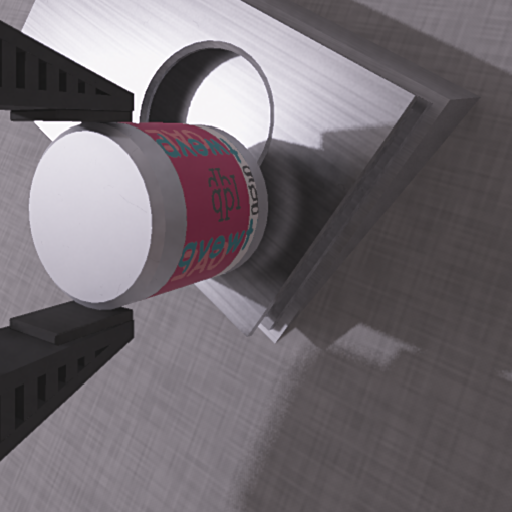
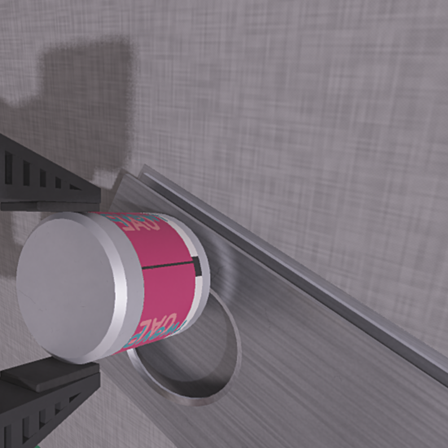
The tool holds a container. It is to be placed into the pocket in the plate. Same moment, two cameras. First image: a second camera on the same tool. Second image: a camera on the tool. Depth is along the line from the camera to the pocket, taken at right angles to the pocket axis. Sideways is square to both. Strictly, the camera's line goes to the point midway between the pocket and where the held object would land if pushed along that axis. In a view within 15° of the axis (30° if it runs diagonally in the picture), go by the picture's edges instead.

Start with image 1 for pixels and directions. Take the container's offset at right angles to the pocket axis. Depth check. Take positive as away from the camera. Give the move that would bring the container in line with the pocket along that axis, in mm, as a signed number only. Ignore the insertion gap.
+6

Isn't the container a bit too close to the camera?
Yes

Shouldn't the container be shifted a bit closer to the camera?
No

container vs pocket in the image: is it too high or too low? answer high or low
low

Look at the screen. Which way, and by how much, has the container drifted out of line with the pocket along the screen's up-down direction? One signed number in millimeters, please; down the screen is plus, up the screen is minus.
+23 mm

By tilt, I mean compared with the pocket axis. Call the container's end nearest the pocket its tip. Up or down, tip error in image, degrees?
Up 5.4°

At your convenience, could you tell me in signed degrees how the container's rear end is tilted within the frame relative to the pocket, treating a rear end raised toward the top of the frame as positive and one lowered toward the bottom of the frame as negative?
-5.4°

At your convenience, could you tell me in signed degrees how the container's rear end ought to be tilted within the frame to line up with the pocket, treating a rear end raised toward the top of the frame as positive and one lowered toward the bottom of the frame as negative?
+5.4°
